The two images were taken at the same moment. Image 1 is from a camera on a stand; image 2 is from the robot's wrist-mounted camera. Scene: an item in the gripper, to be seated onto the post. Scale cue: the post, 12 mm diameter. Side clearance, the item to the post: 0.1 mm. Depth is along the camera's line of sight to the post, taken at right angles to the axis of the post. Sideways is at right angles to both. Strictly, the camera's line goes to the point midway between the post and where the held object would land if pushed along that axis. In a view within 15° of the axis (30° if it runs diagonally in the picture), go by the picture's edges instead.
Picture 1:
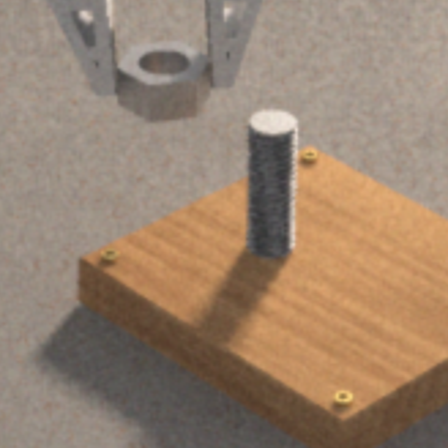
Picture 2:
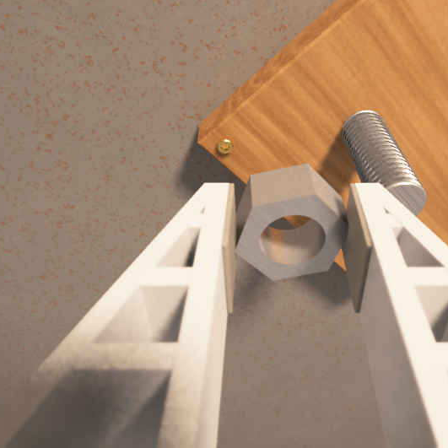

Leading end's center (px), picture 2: (287, 207)
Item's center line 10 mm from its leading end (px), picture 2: (292, 240)
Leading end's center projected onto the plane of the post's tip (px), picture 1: (164, 114)
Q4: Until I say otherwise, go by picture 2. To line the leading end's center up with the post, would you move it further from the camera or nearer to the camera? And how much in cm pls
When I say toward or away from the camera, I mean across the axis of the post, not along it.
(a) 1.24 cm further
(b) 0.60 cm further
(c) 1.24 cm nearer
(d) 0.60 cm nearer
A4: a
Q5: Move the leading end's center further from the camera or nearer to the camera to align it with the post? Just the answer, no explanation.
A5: Further
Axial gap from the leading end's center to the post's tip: 0.39 cm
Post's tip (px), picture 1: (272, 121)
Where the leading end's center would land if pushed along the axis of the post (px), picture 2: (285, 195)
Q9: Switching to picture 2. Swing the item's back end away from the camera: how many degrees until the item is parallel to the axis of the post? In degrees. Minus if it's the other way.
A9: 0
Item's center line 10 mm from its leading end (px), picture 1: (164, 63)
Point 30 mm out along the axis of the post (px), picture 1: (275, 8)
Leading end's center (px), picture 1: (164, 100)
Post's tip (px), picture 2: (400, 204)
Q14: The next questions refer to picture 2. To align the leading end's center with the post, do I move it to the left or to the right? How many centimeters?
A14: Right, 2.24 cm
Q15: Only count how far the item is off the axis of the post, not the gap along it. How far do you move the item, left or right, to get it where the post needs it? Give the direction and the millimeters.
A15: 22.4 mm right
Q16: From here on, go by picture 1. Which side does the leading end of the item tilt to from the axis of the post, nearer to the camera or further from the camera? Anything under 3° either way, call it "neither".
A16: neither
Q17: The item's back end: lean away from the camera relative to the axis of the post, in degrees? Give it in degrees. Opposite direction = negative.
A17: 0
